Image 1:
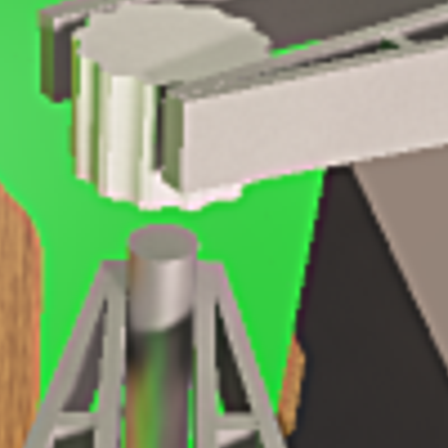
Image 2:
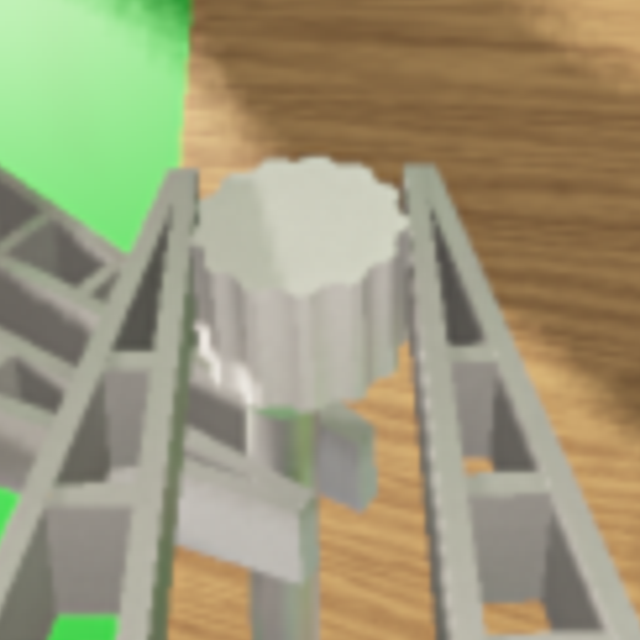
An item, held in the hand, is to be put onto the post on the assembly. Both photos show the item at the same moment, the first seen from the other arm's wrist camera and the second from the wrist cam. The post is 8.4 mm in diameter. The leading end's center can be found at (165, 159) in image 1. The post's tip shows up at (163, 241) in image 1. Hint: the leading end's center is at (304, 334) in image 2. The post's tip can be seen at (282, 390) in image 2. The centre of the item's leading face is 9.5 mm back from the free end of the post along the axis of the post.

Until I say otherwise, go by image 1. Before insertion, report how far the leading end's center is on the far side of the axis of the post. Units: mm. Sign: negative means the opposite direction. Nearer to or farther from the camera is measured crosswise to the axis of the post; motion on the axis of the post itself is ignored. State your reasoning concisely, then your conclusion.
Image 1: leading end at (165, 159), post at (163, 241)
Image 2: leading end at (304, 334), post at (282, 390)
Let g be the gap along the axis, d the offset away from image 1's camera, and s the offset to the right in image 1
s ≈ 0.0 mm
In image 1 it looks 9.6 mm out along the axis: 0.85 g + 0.53 d = 9.6
In image 2 it looks 5.6 mm out along the axis: 0.71 g - 0.42 d - 0.56 s = 5.6
Solving: g = 9.5 mm, d = 2.8 mm
Answer: 2.8
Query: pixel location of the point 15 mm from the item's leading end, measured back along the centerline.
(173, 43)
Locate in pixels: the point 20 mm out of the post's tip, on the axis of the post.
(168, 89)
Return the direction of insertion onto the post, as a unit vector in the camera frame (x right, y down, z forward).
[-0.06, 0.90, 0.43]
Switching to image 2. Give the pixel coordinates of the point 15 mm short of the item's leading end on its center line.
(299, 223)
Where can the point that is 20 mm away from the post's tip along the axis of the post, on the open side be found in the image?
(281, 247)
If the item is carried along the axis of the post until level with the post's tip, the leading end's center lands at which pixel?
(304, 401)
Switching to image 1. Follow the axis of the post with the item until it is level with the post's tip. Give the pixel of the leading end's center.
(163, 228)
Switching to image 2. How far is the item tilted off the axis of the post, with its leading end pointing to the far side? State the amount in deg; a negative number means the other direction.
0
